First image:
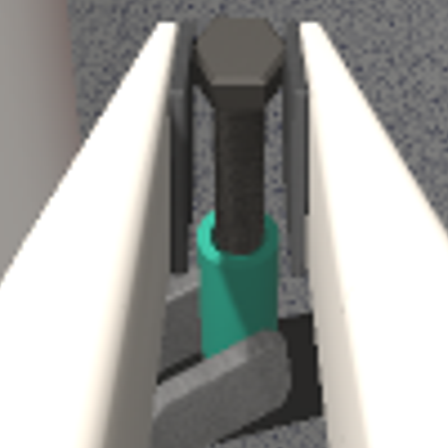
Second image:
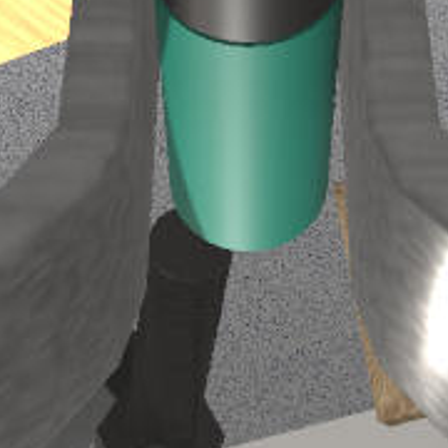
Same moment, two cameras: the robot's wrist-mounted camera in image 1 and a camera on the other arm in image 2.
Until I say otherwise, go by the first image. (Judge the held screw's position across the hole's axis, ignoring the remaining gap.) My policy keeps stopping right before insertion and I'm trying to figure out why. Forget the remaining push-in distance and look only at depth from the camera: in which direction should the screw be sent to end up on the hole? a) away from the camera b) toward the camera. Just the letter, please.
a
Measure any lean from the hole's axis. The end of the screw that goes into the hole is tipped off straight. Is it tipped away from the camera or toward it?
away
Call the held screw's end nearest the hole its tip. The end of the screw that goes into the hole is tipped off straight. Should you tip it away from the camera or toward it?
toward
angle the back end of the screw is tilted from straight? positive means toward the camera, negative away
+7°
